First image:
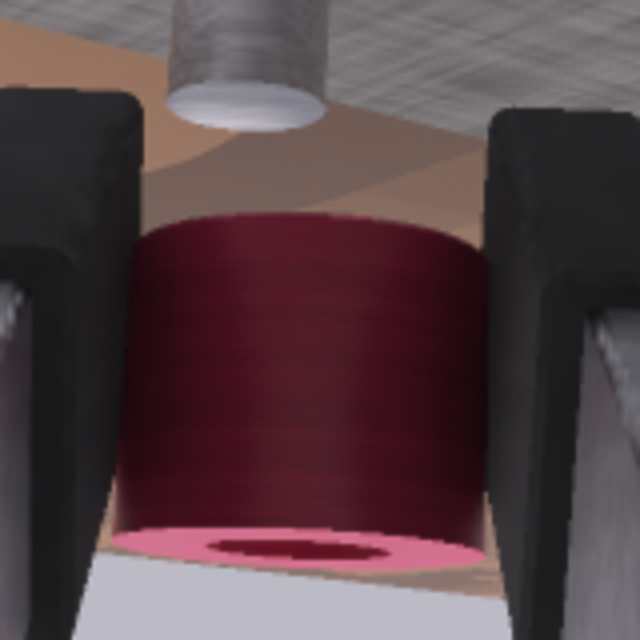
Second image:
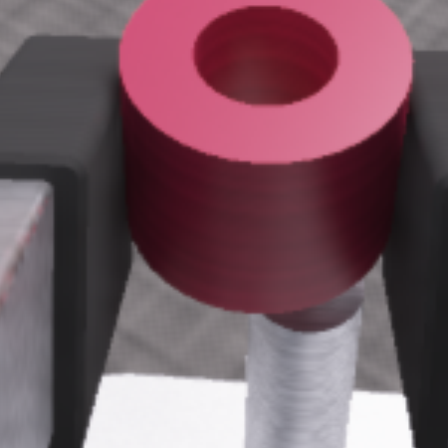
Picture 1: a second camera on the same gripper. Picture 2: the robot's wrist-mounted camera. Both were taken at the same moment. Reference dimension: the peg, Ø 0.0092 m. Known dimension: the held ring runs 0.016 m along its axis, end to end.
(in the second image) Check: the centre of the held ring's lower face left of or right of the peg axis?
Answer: Left
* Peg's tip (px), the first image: (245, 106)
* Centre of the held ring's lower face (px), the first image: (310, 256)
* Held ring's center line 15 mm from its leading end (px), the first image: (299, 525)
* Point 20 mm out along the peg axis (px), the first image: (227, 454)
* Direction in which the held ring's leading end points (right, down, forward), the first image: [0.04, -0.95, 0.30]
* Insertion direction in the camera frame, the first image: [0.04, -0.95, 0.30]
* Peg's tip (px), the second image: (307, 285)
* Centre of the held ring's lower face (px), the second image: (259, 208)
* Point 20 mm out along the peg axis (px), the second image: (321, 111)
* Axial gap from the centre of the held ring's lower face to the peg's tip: 8.6 mm
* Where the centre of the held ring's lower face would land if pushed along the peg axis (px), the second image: (256, 278)
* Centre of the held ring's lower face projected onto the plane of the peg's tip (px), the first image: (316, 112)
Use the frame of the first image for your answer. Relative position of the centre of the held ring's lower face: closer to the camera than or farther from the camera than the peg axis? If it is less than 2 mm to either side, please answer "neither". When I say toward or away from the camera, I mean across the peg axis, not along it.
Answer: neither
